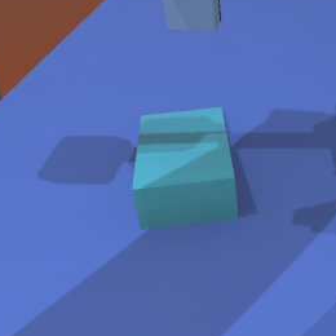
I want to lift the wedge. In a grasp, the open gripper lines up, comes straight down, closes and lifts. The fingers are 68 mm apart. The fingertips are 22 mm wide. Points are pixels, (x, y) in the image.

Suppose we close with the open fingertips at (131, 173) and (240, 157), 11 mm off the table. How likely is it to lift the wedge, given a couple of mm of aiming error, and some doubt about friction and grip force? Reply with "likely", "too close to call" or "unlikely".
likely
